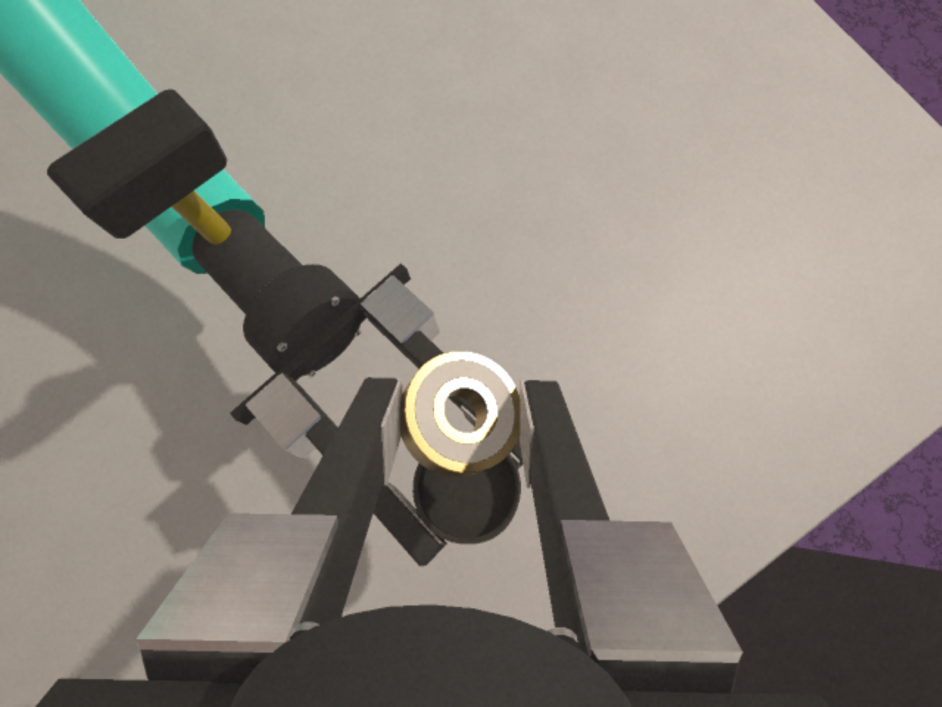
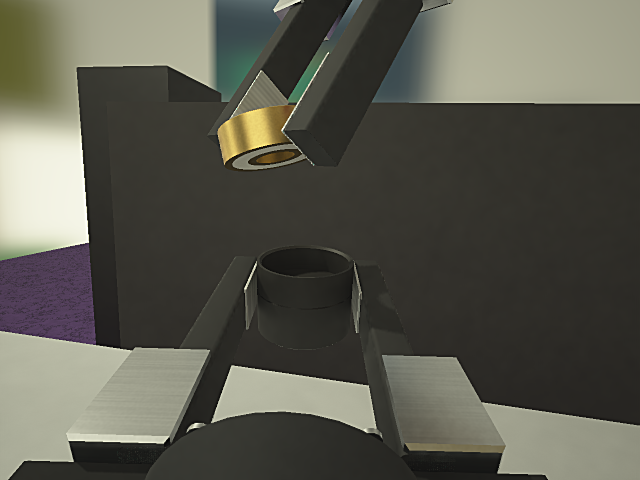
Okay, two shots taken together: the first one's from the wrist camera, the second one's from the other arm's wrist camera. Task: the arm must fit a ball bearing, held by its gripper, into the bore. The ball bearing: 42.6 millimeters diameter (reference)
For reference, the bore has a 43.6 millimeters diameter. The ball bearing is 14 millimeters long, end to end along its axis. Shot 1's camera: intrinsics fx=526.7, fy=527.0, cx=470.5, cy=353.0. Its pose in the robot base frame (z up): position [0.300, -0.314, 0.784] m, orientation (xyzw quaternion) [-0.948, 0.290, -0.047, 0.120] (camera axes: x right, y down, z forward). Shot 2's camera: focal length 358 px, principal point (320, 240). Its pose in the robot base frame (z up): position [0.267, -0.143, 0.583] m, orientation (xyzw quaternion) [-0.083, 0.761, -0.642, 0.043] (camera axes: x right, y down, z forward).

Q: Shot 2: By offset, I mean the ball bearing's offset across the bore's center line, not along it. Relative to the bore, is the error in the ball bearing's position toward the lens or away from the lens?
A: Toward the lens

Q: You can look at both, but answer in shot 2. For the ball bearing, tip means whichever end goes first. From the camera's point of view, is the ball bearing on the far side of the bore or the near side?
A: The near side

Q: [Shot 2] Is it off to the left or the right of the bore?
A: left

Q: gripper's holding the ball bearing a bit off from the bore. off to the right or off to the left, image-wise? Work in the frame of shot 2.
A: to the left

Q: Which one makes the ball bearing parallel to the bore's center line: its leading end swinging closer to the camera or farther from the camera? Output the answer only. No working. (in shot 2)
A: Farther

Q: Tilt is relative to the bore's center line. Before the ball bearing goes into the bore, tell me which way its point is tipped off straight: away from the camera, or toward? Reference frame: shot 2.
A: Toward

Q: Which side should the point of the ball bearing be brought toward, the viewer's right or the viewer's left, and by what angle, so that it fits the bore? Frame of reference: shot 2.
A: The viewer's left, 12.8°

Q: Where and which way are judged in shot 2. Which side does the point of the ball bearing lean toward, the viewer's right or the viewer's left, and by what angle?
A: The viewer's right, 12.8°
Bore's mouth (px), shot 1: (466, 486)
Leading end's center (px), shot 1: (455, 417)
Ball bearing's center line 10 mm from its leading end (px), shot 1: (463, 412)
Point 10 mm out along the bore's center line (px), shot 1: (464, 484)
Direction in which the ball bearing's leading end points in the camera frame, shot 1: [-0.30, 0.30, 0.90]
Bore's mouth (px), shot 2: (305, 259)
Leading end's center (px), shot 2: (275, 157)
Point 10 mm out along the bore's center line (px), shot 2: (306, 240)
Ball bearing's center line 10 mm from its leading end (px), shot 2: (270, 134)
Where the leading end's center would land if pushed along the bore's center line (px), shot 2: (275, 269)
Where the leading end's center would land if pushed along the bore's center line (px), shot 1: (464, 442)

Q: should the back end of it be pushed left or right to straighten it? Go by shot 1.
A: left

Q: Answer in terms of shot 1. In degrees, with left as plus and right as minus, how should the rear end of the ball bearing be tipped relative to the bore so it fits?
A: +21.0°

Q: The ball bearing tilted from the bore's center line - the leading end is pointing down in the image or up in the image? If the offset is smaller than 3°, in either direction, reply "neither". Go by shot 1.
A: neither
